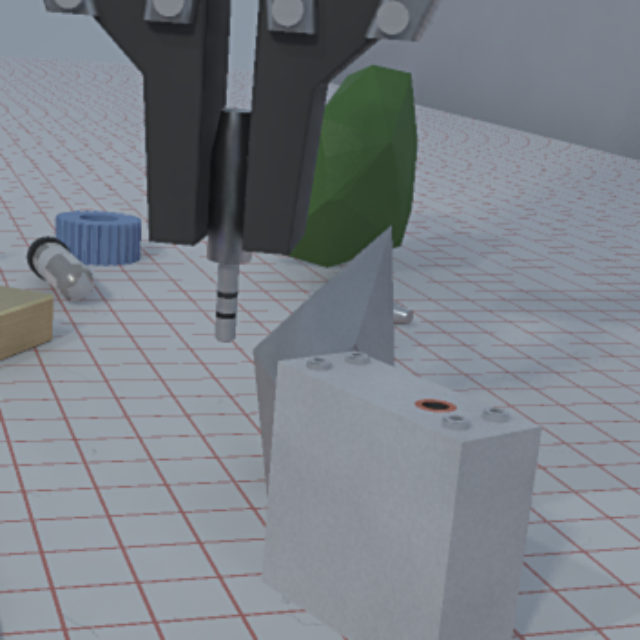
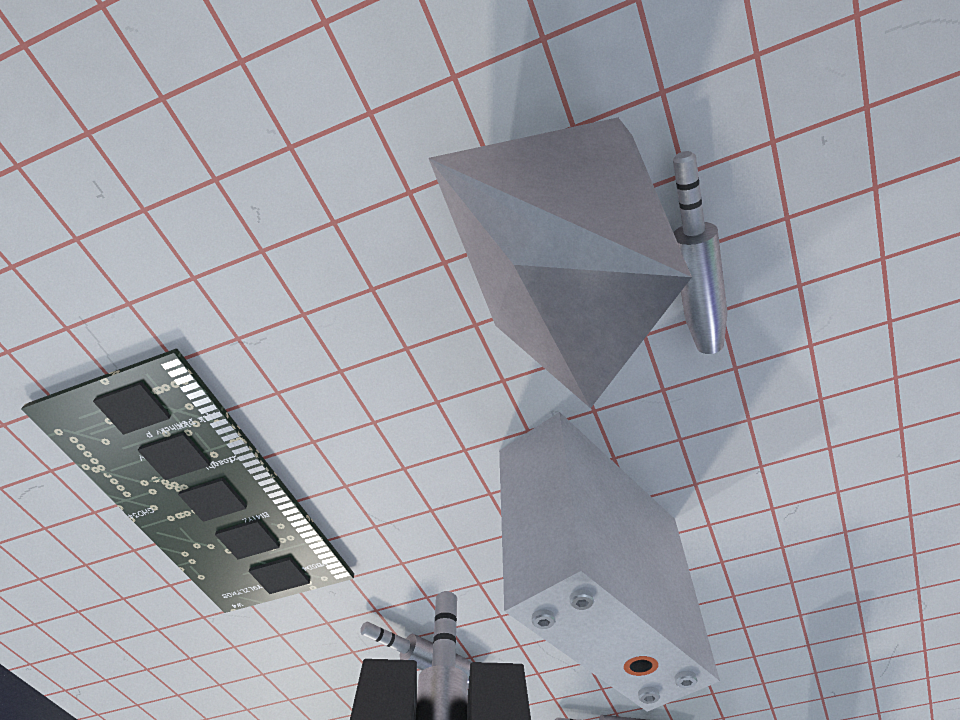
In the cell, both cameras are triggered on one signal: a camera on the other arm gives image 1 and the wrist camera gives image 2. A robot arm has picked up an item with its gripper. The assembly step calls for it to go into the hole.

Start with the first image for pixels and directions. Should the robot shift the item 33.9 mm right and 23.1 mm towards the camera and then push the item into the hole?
Not yet. Swing the item's rear end 3.0 deg away from the camera, pivoting on its leading end. Then make that move, and guide it straight in.

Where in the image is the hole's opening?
(435, 405)

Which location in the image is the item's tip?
(224, 340)

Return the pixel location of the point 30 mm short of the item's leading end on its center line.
(233, 160)

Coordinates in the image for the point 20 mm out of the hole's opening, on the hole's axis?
(450, 274)

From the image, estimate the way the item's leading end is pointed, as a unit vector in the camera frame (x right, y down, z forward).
[-0.06, 0.94, 0.35]

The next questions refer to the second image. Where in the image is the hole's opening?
(640, 665)

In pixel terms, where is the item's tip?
(446, 595)

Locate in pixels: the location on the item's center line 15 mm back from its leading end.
(442, 684)

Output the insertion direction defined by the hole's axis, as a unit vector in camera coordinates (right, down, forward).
[0.01, -0.59, 0.81]

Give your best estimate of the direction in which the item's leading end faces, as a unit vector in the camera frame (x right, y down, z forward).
[0.01, -0.63, 0.78]

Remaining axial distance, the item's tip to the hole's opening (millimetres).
1.1 mm

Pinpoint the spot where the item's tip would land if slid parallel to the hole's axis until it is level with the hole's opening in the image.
(446, 589)

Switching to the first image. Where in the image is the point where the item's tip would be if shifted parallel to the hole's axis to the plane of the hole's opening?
(224, 346)
